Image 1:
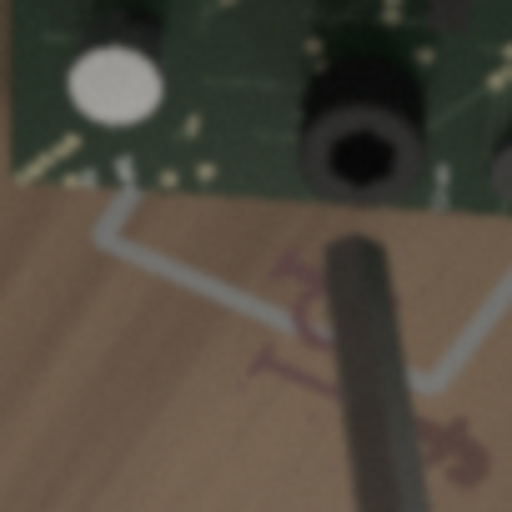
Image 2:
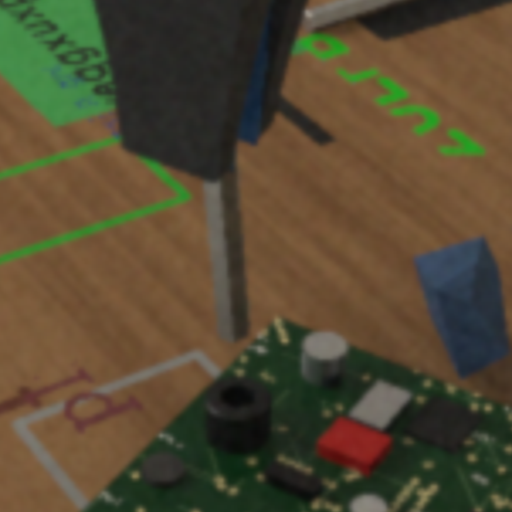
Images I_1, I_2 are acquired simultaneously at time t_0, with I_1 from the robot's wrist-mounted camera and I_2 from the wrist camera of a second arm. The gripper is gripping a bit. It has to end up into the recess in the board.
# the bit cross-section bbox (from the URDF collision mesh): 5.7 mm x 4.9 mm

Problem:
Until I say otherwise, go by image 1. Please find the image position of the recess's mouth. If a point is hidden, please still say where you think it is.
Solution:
(362, 158)
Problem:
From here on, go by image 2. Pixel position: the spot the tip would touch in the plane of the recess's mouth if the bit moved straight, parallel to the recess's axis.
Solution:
(233, 392)
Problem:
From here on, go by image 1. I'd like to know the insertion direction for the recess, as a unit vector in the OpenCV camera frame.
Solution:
[-0.03, -0.54, 0.84]
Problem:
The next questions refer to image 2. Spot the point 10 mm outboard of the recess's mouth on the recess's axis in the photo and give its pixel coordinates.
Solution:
(238, 348)
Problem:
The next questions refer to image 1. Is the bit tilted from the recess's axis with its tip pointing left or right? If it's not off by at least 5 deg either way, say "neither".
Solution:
left
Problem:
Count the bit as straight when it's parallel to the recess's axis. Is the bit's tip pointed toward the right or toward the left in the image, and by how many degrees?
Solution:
Toward the left, 7°
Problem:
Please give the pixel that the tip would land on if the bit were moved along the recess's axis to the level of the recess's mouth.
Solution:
(355, 168)
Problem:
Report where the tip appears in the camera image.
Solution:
(353, 257)
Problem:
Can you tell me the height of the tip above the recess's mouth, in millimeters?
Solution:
12.4 mm
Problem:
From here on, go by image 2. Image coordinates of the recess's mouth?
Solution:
(237, 396)
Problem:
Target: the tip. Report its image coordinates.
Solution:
(234, 332)
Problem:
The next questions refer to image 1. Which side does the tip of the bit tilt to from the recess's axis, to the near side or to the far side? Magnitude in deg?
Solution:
near side, 1 deg
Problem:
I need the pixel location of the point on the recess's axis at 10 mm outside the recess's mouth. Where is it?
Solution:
(360, 228)
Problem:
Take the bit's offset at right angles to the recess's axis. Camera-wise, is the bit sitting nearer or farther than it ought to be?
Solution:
farther
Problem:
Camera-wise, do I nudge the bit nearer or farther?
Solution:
nearer
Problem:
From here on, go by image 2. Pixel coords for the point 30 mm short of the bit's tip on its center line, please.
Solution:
(221, 183)
